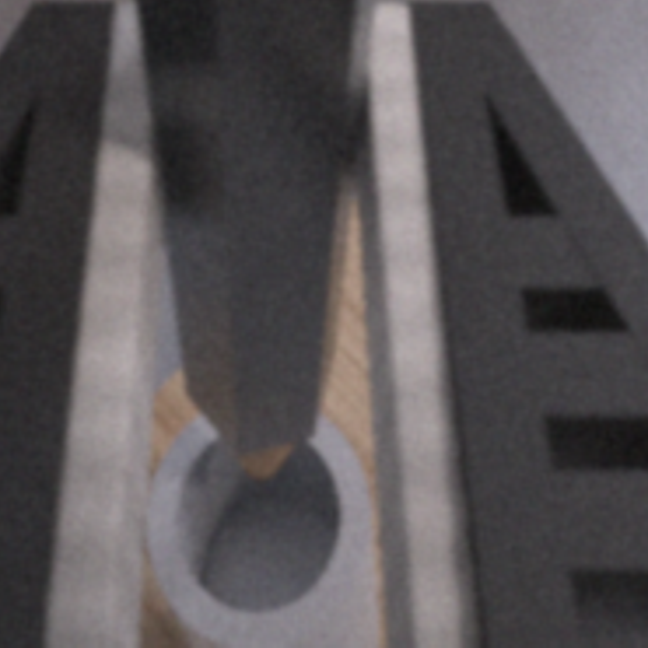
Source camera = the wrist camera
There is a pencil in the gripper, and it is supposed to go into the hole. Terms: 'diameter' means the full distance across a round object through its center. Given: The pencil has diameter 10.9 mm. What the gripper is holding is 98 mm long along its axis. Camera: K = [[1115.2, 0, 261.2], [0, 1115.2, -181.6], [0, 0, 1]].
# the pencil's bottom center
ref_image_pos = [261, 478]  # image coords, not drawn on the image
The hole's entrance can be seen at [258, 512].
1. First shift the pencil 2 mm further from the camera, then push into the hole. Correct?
No. That move goes the wrong way. Swing the pencil's tail end 5 degrees to the left and 2 degrees further from the camera, pivoting on its bottom. Shift the pencil 2 mm nearer to the camera. Then push it straight in.

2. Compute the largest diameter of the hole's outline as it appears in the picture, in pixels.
189

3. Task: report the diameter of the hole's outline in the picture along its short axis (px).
164

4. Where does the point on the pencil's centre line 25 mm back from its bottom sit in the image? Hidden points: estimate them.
[260, 367]

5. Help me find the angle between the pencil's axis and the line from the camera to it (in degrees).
16

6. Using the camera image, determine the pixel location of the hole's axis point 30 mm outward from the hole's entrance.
[217, 376]

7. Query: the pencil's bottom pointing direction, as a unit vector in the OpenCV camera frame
[0.00, 0.72, 0.69]

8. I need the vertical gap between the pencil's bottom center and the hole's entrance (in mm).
2

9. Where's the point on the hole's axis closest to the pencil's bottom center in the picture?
[256, 507]

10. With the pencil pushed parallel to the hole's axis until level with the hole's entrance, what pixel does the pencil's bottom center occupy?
[262, 484]
